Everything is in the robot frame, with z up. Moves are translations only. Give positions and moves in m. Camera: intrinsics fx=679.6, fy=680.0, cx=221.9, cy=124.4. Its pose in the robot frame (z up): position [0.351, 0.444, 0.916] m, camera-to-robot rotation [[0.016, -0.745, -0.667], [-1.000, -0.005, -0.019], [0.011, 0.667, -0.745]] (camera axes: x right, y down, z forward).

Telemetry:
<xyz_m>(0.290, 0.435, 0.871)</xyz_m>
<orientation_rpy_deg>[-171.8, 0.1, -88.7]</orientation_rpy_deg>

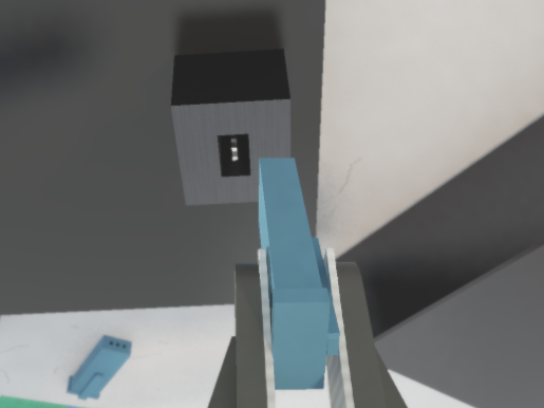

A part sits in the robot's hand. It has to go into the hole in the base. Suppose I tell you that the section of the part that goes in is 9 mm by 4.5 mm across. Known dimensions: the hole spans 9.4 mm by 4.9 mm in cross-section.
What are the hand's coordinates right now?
(0.290, 0.435, 0.871)
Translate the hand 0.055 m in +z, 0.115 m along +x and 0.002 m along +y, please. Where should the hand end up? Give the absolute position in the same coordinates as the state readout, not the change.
(0.405, 0.437, 0.926)
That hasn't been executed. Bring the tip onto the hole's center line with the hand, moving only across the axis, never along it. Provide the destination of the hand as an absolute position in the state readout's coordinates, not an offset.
(0.279, 0.440, 0.871)
